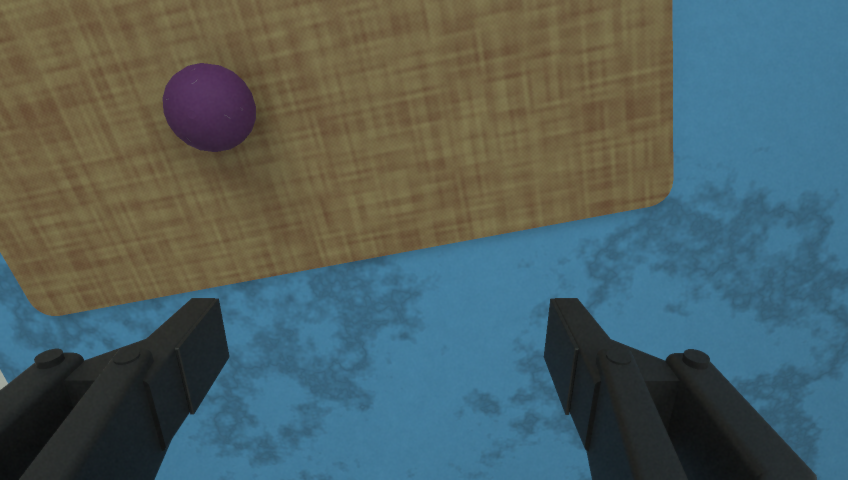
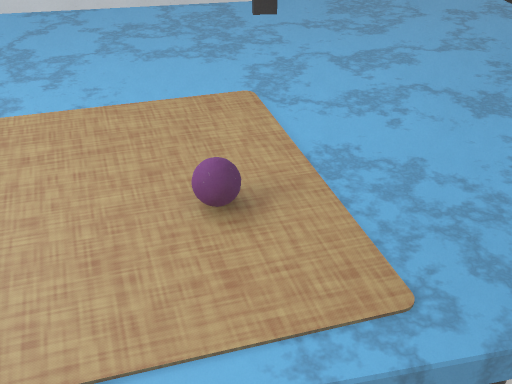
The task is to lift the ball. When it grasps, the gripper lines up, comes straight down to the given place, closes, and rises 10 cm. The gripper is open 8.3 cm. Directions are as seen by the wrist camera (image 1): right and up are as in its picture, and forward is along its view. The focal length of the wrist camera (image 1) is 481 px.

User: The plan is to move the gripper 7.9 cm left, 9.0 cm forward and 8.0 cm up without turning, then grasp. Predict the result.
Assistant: It's held firmly, and lifts cleanly.
